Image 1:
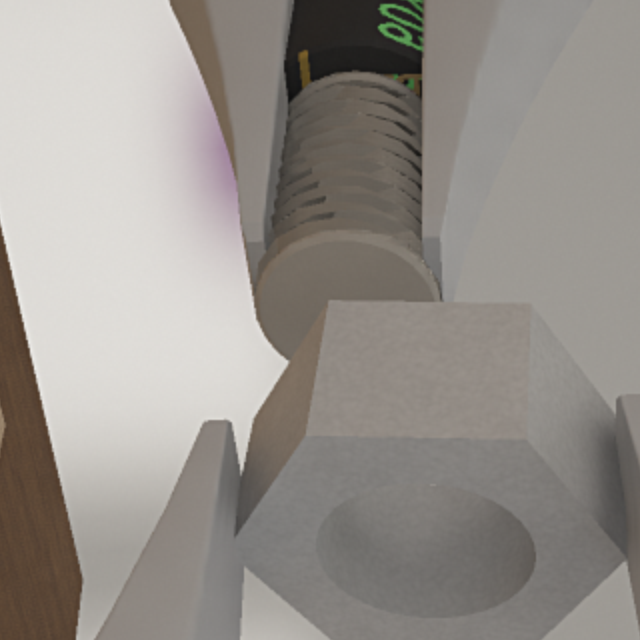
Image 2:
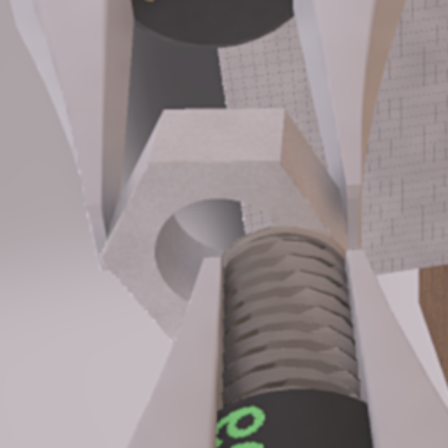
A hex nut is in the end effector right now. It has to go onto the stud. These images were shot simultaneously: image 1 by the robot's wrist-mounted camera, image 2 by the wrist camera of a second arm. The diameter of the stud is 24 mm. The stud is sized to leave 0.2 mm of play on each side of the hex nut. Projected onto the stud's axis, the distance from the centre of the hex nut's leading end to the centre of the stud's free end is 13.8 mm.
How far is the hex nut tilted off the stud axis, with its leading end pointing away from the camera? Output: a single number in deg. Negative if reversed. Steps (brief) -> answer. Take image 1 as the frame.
Leading end at [438, 419]
20 mm back along its center line: [426, 551]
If it were straight, that would be at [438, 541]
The difference has a component of 11.1 px away from the camera
At about 6.18 px/mm, that's 11.1 / 6.18 = 1.8 mm
Its rear end leans asin(1.8 / 20) = 5° that way, so its leading end points toward the camera
Answer: -5

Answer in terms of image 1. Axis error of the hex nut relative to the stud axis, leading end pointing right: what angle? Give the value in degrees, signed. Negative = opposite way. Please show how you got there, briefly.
Leading end at [438, 419]
20 mm back along its center line: [426, 551]
If it were straight, that would be at [438, 541]
The difference has a component of 11.0 px left
At about 9.09 px/mm, that's 11.0 / 9.09 = 1.2 mm
Its rear end leans asin(1.2 / 20) = 3° that way, so its leading end points right
Answer: 3

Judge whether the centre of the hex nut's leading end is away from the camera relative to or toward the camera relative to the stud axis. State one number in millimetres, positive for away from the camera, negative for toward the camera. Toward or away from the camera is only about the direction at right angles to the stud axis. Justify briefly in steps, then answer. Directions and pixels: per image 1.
Image 1: leading end at [438, 419], stud at [348, 313]
Image 2: leading end at [222, 257], stud at [284, 278]
Let g be the gap along the axis, d the offset away from image 1's camera, and s the offset to the right in image 1
s ≈ 11.3 mm
In image 1 it looks 11.7 mm out along the axis: 0.61 g + 0.79 d - 0.04 s = 11.7
In image 2 it looks 4.3 mm out along the axis: 0.63 g - 0.77 d - 0.07 s = 4.3
Solving: g = 13.8 mm, d = 4.7 mm
Answer: 4.7
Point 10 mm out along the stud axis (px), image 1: [344, 365]
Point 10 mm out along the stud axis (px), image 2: [282, 241]
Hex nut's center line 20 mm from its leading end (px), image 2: [231, 200]
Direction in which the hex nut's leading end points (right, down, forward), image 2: [0.01, 0.59, -0.81]
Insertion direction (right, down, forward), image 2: [0.08, 0.65, -0.75]
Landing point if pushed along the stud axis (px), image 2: [222, 308]
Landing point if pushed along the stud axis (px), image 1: [438, 346]

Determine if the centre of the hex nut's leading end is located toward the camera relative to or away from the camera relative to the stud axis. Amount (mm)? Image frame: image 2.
Away, 6.3 mm
